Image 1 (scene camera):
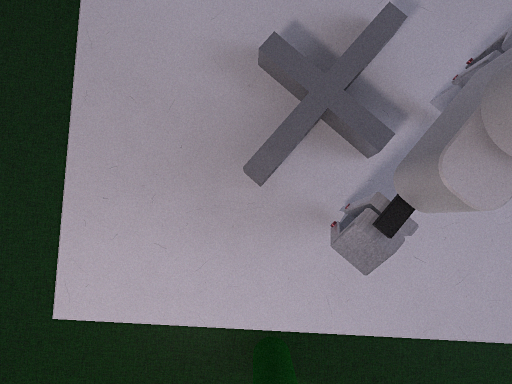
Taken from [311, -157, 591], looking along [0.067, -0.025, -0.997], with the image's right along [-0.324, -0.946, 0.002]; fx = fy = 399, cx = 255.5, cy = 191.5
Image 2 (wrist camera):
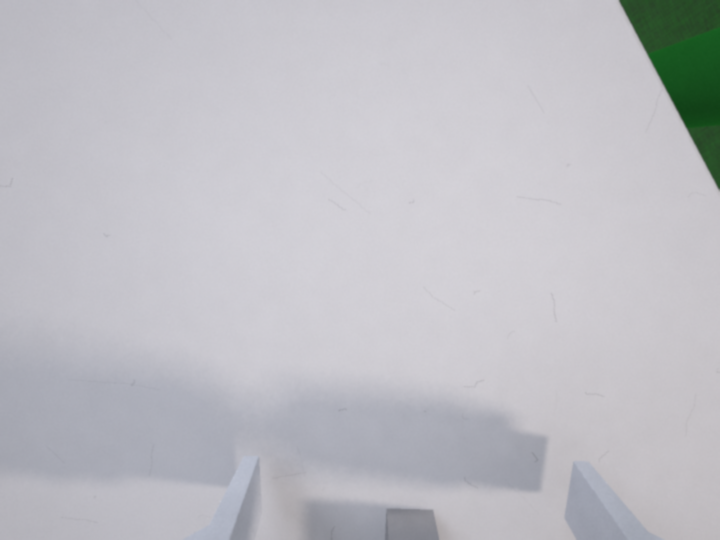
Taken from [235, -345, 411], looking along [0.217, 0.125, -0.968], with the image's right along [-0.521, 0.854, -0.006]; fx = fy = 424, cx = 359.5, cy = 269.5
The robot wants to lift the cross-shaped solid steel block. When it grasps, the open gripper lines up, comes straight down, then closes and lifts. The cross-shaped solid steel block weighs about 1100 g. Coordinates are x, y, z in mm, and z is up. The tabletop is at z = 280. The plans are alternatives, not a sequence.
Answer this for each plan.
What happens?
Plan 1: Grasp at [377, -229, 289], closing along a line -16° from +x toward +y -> It's held firmly, and lifts cleanly.
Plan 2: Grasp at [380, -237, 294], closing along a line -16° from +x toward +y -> It's held firmly, and lifts cleanly.
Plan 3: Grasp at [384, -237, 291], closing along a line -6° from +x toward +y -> It's held firmly, and lifts cleanly.
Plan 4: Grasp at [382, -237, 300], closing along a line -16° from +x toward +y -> It's held firmly, and lifts cleanly.
